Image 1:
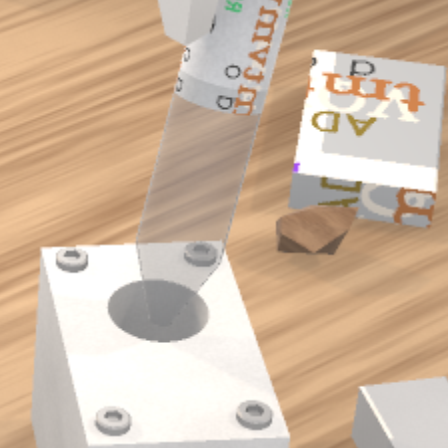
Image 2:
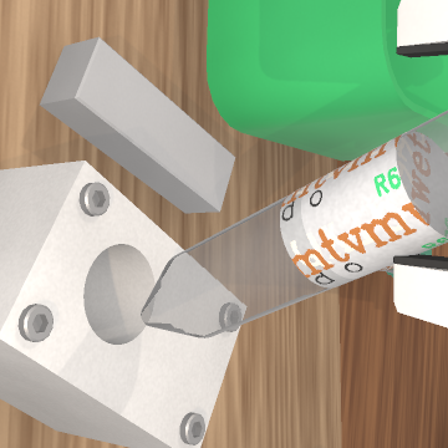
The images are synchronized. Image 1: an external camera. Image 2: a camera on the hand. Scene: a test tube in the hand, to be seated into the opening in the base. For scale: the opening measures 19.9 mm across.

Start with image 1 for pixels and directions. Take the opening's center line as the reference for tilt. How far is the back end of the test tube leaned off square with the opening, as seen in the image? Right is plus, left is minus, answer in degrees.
8°

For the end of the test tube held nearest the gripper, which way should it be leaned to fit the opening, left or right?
left

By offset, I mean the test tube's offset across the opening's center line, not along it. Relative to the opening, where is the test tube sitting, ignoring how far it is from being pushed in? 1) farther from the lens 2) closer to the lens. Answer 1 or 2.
2

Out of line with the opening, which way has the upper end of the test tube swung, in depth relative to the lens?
Away from the lens

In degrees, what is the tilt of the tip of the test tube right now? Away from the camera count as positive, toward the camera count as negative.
-19°
